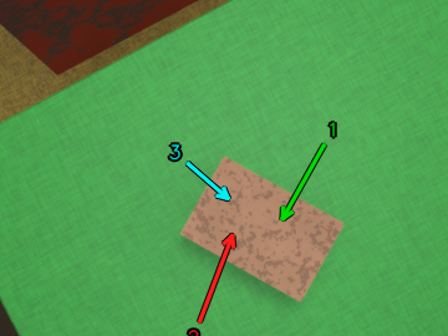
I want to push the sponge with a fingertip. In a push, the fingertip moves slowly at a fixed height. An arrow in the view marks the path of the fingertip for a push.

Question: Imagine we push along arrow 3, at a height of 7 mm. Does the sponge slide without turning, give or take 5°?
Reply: Yes.
